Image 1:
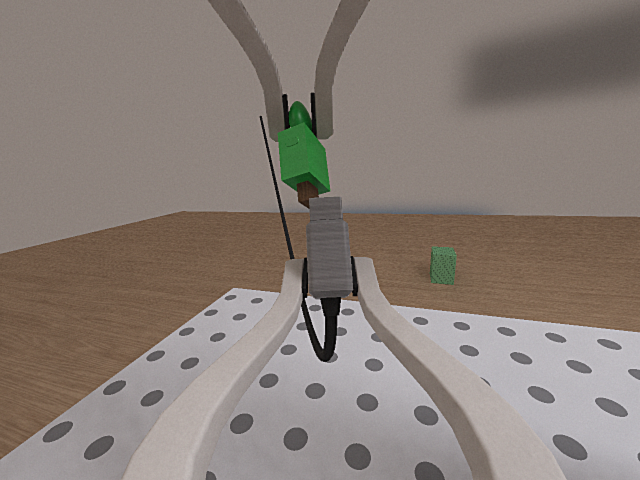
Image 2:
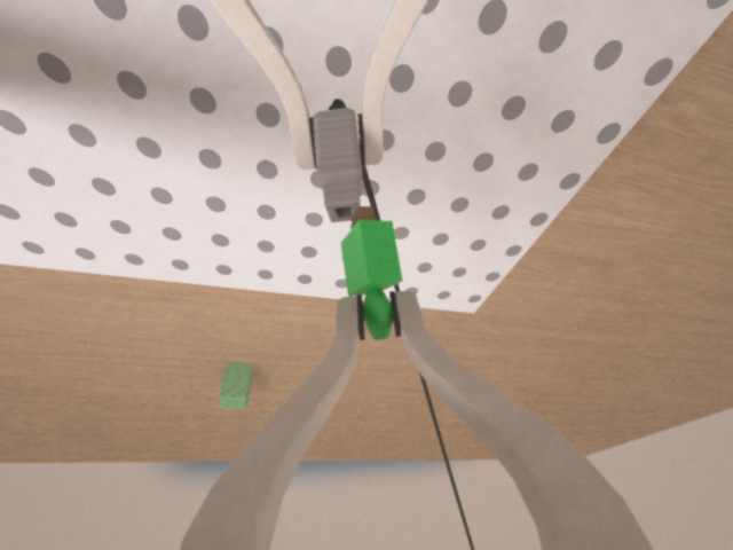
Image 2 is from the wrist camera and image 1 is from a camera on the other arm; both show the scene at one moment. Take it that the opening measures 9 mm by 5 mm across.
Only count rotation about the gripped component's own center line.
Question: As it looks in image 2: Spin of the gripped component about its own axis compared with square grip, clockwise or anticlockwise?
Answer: Clockwise
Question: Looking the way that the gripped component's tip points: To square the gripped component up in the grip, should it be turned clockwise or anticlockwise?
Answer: Anticlockwise
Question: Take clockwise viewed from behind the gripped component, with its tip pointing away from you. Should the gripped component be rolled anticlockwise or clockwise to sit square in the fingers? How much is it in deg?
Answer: 24° anticlockwise
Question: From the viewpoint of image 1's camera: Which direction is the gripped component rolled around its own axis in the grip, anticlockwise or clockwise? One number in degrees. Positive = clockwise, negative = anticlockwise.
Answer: -24
